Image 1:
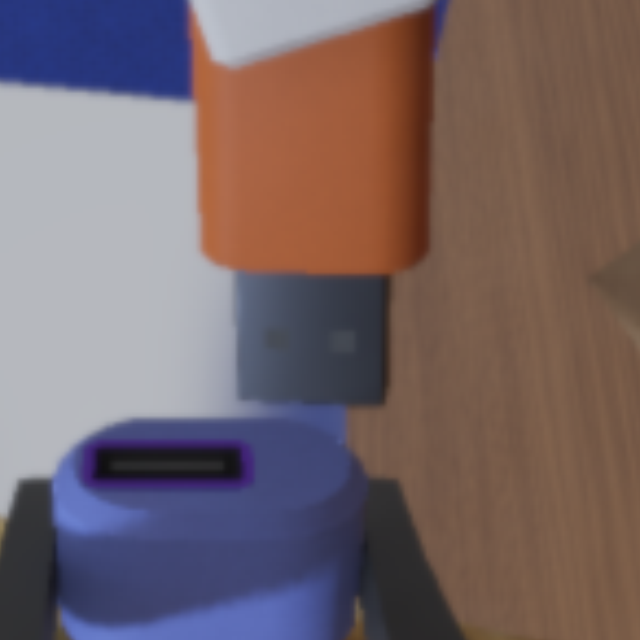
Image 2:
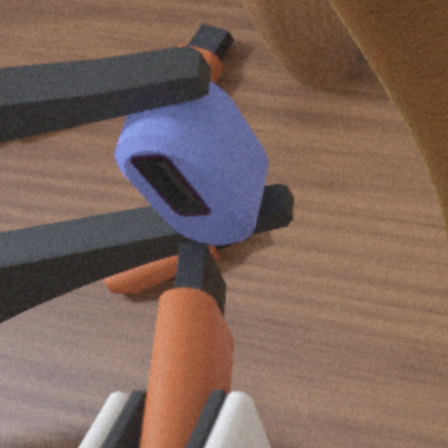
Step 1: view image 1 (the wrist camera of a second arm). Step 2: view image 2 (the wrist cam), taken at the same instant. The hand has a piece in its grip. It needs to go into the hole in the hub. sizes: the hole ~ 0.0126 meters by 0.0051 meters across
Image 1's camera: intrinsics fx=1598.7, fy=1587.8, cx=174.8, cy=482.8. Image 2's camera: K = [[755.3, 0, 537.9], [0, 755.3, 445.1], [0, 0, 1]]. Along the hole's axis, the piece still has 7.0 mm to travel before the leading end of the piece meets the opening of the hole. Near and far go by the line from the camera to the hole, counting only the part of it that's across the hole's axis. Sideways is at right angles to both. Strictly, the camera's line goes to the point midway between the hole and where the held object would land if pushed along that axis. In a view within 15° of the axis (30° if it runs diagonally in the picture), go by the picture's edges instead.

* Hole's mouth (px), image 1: (167, 464)
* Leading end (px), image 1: (313, 394)
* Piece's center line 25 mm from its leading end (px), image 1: (312, 91)
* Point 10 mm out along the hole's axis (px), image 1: (167, 365)
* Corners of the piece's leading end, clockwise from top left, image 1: (247, 380), (389, 387), (384, 409), (236, 401)
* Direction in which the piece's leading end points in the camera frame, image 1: [0.04, 0.89, 0.45]
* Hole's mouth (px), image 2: (172, 186)
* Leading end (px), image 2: (204, 264)
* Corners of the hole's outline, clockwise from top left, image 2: (135, 160), (163, 158), (207, 211), (180, 213)
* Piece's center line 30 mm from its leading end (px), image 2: (189, 409)
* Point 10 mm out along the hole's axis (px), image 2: (158, 235)
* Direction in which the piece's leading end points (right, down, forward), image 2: [-0.12, -0.89, 0.45]
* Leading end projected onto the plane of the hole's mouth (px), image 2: (212, 233)
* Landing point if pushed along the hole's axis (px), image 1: (309, 463)
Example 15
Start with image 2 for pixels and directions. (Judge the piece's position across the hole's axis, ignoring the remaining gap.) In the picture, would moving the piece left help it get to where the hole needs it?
Yes
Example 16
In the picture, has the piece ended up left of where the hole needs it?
No
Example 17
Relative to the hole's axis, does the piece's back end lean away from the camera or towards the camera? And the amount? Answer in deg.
Towards, 8.1°
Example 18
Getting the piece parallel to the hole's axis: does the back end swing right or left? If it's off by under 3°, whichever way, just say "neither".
Left
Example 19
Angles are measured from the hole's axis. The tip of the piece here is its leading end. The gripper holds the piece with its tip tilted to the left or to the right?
The tip is tilted to the left.
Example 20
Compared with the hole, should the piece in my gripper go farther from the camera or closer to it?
It should go closer to the camera.
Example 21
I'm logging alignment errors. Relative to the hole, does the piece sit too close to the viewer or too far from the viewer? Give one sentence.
It sits too far from the viewer.
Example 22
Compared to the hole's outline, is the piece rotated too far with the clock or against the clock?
with
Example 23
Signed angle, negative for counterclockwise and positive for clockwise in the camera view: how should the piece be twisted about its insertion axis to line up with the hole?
-12.6°
